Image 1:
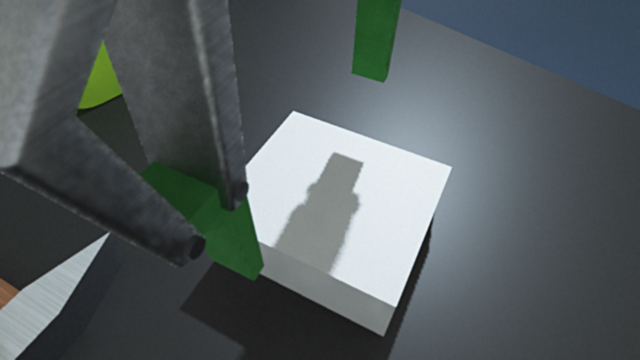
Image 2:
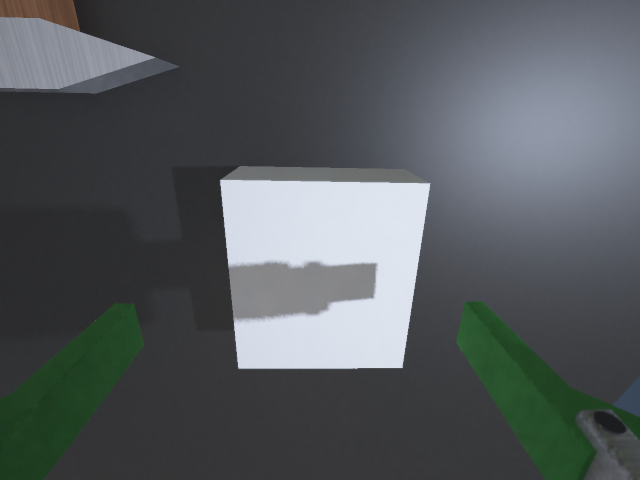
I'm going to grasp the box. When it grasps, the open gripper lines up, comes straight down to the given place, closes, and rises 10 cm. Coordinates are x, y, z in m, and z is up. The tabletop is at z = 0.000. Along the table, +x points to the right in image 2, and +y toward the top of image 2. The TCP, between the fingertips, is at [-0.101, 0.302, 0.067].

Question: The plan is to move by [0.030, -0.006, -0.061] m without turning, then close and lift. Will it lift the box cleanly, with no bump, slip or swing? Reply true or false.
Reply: false

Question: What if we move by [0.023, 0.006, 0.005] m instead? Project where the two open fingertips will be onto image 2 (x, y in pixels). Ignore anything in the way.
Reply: [204, 316] and [545, 314]

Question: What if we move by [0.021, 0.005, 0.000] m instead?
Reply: [203, 310] and [527, 308]
